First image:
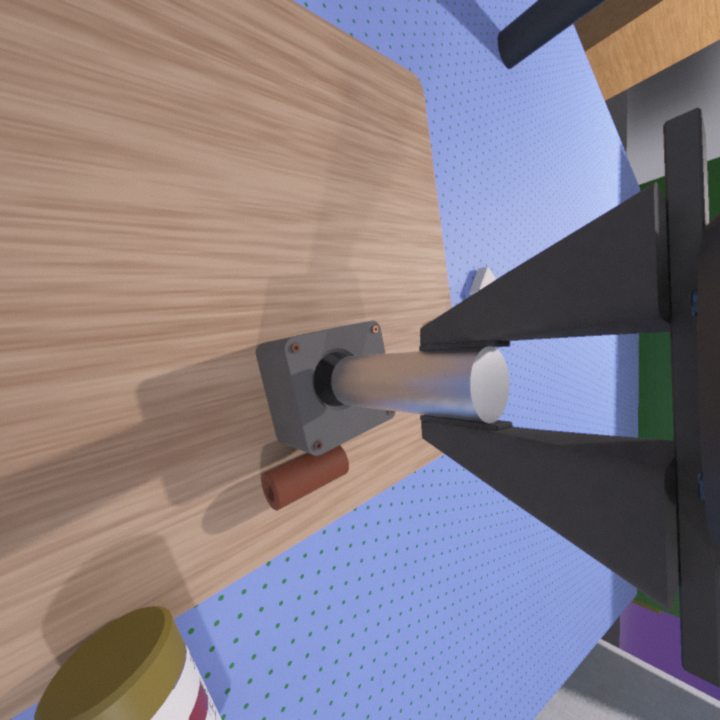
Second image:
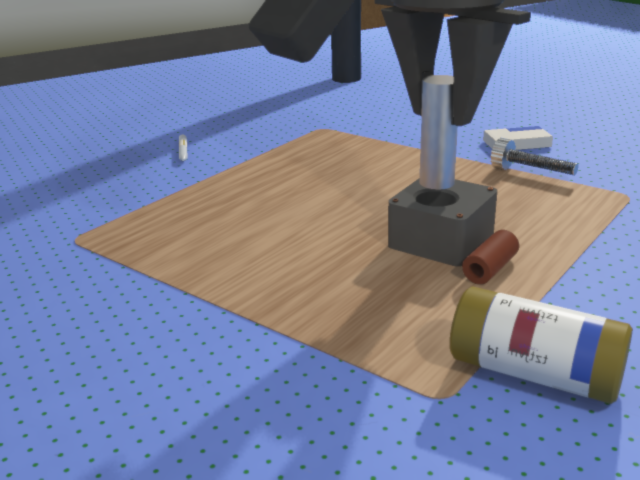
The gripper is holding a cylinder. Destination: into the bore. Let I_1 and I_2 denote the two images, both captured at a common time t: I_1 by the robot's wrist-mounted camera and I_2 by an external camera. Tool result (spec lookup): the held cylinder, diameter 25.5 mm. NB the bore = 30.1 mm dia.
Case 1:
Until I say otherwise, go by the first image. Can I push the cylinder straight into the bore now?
Yes. It's lined up and straight, so guide it straight in.
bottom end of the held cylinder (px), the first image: [351, 380]
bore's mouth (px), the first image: [339, 379]
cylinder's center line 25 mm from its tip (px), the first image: [385, 381]
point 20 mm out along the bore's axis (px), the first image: [362, 379]
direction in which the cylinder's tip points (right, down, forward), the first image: [-0.64, 0.03, 0.76]
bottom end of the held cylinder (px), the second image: [436, 182]
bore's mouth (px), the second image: [436, 196]
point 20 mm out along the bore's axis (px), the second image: [437, 171]
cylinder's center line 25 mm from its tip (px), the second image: [438, 150]
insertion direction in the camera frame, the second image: [0.03, 0.89, 0.45]
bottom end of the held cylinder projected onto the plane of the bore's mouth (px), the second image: [436, 197]
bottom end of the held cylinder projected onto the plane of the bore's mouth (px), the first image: [338, 380]
